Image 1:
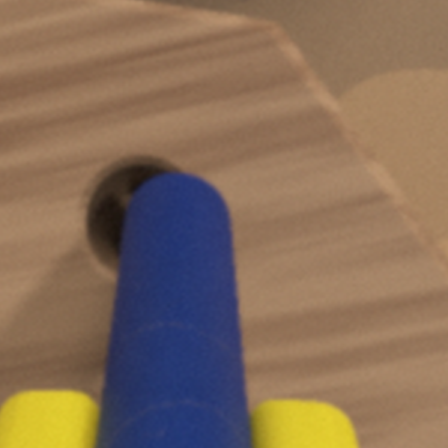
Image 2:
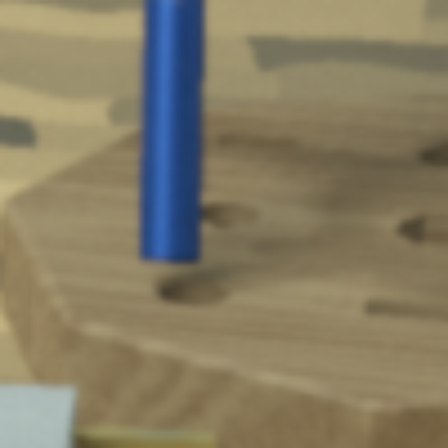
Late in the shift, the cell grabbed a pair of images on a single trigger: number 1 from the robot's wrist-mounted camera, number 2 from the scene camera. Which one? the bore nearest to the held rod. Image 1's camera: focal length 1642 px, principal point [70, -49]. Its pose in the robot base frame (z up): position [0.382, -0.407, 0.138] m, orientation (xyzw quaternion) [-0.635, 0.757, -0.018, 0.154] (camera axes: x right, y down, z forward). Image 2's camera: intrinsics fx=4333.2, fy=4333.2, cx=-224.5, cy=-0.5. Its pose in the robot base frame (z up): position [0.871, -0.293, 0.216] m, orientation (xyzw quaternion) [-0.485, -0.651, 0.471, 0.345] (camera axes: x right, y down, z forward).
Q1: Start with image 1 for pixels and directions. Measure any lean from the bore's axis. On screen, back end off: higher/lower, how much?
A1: Lower, 20°

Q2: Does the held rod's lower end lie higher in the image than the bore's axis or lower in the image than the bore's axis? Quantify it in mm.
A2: 0.3 mm lower

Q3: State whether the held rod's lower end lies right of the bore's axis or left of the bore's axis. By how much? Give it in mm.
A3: 3.2 mm right

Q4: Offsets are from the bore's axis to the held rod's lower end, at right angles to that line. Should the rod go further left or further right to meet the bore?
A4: left

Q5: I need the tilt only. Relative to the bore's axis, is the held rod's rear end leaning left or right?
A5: right

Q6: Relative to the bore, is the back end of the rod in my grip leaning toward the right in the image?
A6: Yes
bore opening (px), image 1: [140, 221]
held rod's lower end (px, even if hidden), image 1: [177, 221]
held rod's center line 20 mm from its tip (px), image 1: [175, 317]
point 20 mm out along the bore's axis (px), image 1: [86, 199]
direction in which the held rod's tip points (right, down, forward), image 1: [0.07, -0.12, 0.99]
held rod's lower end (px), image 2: [169, 263]
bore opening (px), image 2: [193, 290]
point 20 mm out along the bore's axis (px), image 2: [197, 134]
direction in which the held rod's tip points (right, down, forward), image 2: [-0.03, 1.00, -0.05]
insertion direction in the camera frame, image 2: [0.01, 0.95, 0.32]
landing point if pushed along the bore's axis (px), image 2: [168, 285]
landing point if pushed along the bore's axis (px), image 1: [183, 224]

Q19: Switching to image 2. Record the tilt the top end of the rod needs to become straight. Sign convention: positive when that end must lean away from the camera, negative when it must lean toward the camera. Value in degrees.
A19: -22°
